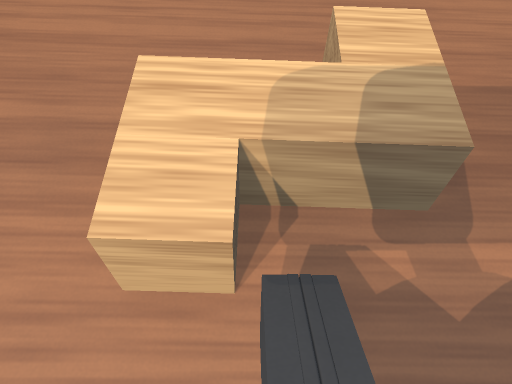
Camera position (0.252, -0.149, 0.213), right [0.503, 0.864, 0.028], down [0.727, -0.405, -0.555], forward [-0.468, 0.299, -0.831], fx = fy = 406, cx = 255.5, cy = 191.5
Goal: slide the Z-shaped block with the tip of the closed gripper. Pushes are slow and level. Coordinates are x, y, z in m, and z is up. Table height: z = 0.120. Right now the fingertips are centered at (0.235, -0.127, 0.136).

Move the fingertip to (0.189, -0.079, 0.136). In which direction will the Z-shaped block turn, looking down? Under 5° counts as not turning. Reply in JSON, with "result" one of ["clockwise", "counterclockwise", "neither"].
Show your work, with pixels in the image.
The push goes from (296, 303) to (351, 81).
In the image, it goes mostly up.
The center of mass is at (288, 135). Projected to the push's height, it's at (289, 129).
The push's line passes right of the center of mass.
Pushing up, right of the center of mass, turns it counterclockwise.
Answer: {"result": "counterclockwise"}

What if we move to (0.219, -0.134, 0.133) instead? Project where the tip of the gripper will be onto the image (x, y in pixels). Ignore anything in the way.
(227, 259)
